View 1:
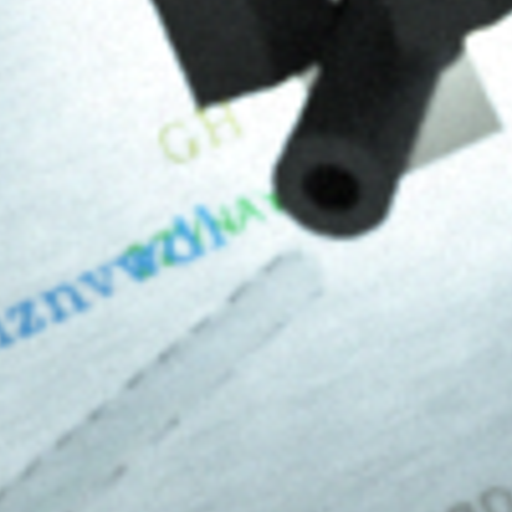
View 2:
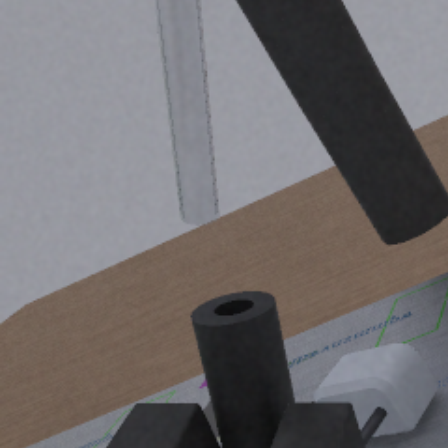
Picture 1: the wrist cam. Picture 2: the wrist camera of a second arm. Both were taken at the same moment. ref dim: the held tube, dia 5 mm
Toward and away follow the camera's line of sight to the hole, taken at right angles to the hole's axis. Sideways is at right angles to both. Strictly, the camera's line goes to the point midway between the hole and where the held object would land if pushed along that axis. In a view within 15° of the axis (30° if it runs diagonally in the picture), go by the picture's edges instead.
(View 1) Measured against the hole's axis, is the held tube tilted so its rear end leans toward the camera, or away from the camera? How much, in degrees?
0°

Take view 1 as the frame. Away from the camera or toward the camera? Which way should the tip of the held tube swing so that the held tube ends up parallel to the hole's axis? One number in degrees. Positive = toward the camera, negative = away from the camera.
0

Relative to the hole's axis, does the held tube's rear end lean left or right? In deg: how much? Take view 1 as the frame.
18° left

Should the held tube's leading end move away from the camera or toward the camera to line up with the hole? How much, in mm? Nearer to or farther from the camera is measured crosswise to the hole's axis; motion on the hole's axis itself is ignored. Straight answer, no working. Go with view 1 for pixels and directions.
1.8 mm away

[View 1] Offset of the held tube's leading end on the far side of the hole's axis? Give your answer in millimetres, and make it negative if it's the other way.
-1.8
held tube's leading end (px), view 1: (300, 273)
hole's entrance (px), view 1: (332, 188)
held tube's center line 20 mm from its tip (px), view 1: (167, 389)
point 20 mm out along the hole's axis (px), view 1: (277, 321)
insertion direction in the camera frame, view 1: [0.11, -0.54, 0.83]
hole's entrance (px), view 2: (233, 307)
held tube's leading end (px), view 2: (200, 215)
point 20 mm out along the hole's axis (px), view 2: (206, 181)
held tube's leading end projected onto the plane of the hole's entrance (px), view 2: (221, 311)
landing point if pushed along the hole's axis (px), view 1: (340, 175)
